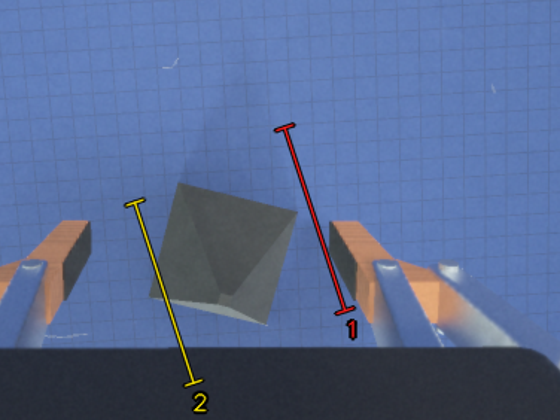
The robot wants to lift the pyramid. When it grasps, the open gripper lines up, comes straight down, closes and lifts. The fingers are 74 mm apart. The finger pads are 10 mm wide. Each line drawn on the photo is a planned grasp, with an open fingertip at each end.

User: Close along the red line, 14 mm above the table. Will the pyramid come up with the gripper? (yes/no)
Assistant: no
